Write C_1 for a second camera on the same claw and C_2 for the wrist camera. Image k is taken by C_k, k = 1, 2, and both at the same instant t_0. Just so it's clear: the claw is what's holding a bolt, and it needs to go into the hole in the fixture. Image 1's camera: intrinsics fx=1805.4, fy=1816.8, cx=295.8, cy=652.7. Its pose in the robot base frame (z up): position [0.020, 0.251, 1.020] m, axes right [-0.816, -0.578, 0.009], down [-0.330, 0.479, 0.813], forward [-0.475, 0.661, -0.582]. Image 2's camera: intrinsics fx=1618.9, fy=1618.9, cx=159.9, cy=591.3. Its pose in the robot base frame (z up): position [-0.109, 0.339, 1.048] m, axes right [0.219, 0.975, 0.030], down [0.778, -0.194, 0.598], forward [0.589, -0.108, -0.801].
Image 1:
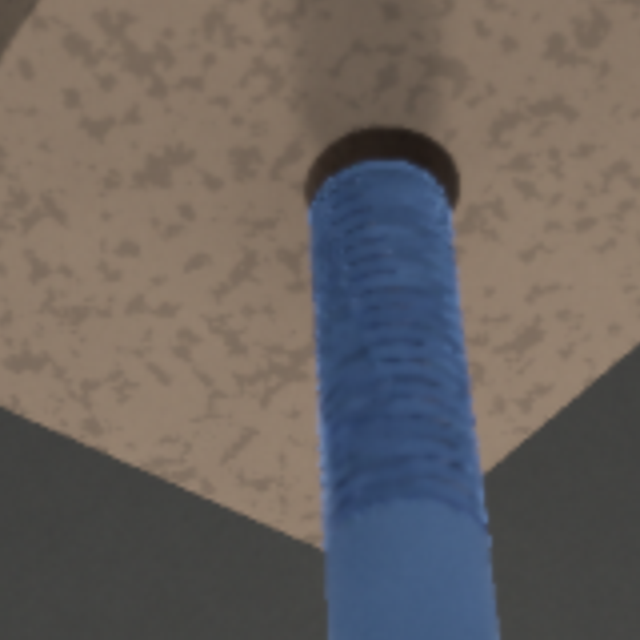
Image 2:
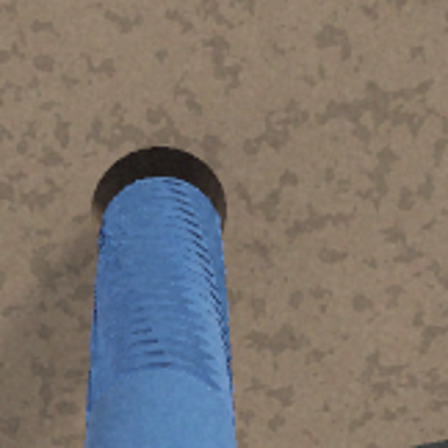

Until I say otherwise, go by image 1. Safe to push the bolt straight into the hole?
Yes. It's lined up and straight, so guide it straight in.
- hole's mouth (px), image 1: (382, 190)
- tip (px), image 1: (379, 214)
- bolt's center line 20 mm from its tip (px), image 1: (393, 385)
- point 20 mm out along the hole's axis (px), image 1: (391, 361)
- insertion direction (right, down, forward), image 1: [-0.01, -0.81, 0.58]
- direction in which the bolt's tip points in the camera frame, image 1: [-0.03, -0.80, 0.60]
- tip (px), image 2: (160, 232)
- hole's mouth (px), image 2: (159, 212)
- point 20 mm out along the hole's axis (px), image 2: (165, 305)
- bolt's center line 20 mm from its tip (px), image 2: (160, 332)
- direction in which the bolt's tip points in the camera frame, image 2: [0.00, -0.60, 0.80]
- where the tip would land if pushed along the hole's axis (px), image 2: (159, 217)
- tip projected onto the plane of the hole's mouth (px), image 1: (377, 186)
